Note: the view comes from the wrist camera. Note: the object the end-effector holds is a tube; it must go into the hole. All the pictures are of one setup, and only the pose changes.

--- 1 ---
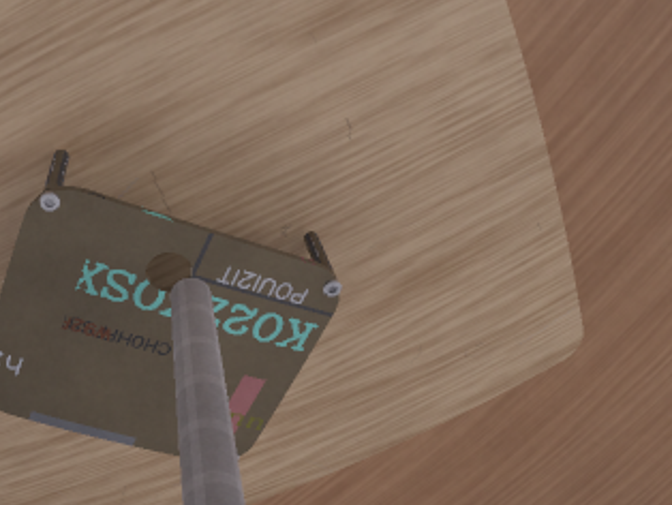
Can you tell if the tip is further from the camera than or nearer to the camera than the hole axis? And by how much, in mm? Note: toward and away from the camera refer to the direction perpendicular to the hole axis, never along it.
nearer, 2.9 mm
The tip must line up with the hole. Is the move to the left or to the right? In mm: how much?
left, 5.3 mm
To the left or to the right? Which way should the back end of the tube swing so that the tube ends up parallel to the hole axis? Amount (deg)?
right, 1 degree
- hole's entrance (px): [169, 272]

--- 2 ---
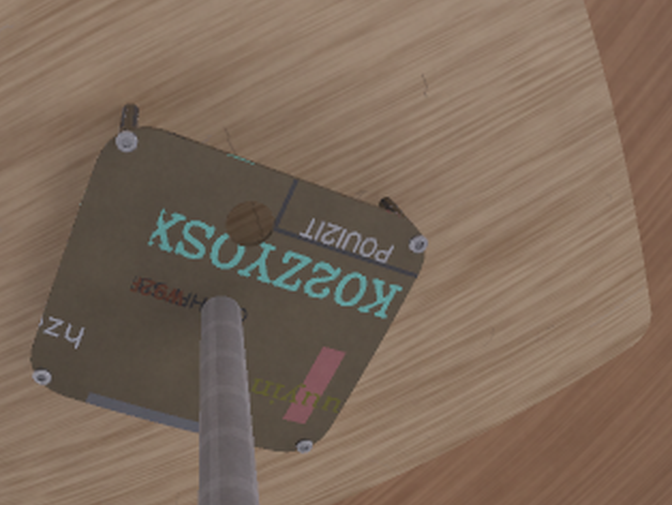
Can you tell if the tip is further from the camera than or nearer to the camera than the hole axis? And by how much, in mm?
further, 19.7 mm
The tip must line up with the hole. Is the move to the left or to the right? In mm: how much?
right, 13.3 mm
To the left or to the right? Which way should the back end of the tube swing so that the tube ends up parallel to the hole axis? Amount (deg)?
right, 3 degrees
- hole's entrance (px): [250, 224]
